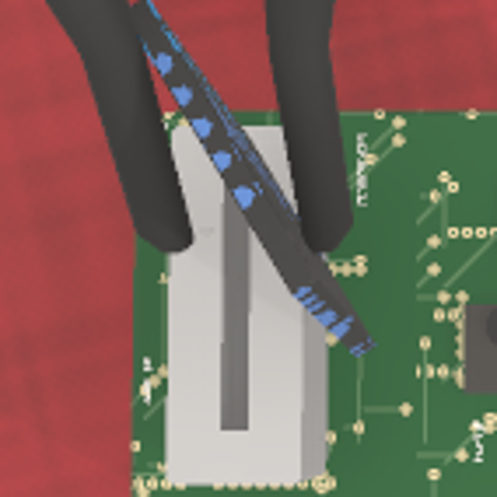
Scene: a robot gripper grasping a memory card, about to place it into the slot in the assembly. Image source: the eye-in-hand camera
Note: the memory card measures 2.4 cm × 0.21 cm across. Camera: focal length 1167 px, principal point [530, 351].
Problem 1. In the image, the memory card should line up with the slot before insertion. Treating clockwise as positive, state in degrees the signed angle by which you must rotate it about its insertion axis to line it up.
+32°

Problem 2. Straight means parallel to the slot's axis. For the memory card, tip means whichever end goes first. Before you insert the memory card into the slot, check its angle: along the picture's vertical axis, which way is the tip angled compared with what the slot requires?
Down

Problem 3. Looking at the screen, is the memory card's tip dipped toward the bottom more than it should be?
Yes

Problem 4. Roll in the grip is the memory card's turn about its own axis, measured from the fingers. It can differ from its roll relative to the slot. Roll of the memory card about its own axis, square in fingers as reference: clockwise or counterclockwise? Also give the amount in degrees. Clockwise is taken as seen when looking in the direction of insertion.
counterclockwise, 32°

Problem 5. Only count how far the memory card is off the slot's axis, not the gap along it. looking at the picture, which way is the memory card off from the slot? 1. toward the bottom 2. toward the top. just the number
2
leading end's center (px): [303, 247]
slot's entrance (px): [235, 303]
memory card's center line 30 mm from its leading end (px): [224, 151]
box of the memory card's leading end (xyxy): [232, 139, 377, 357]
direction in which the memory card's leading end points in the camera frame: [-0.01, 0.14, 0.99]
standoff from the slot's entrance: 1 mm
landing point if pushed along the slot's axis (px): [306, 248]
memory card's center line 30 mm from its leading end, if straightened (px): [221, 189]
